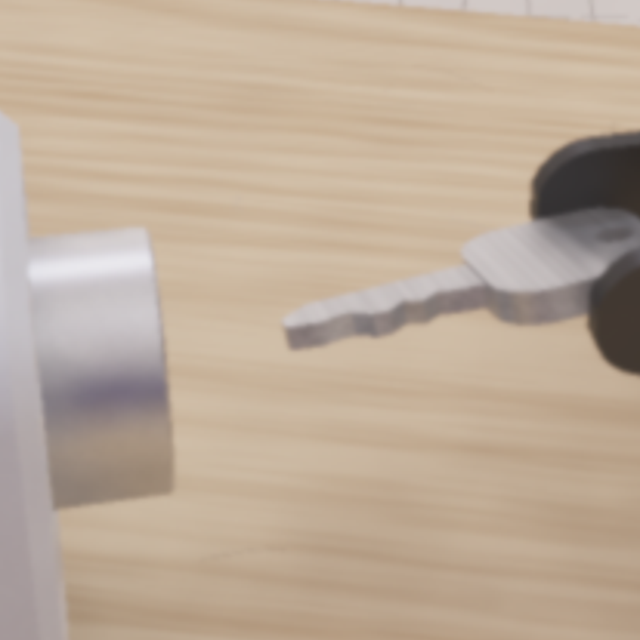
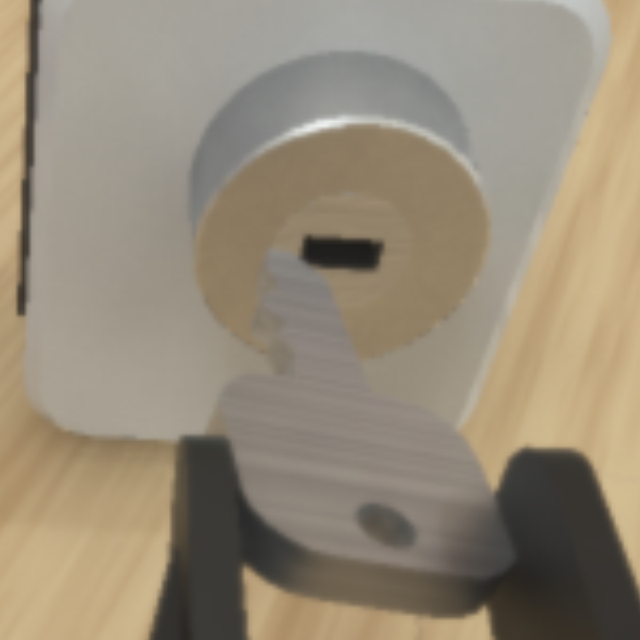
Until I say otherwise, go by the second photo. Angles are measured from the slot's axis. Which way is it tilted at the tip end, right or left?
left
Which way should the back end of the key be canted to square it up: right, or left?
It should be canted left.
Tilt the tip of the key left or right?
Right
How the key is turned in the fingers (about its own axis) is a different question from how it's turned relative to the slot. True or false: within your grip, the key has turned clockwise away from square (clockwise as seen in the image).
True
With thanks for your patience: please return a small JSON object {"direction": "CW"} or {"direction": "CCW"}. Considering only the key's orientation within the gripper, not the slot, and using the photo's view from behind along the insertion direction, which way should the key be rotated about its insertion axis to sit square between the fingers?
{"direction": "CCW"}
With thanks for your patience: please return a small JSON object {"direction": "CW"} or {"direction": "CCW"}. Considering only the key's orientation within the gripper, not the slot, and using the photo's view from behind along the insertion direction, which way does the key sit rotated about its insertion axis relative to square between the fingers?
{"direction": "CW"}
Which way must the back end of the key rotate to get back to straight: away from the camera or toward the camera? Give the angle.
Away from the camera, 4°
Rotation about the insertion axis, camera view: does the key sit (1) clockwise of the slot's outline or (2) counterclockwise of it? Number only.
1
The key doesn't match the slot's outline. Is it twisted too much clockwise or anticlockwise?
clockwise
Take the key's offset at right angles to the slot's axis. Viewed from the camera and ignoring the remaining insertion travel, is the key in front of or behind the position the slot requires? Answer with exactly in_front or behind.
in_front
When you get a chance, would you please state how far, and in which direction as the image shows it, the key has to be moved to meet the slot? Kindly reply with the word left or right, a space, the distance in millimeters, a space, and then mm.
right 5.5 mm
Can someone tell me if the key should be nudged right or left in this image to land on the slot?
It should be nudged right.
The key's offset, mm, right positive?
-5.5 mm
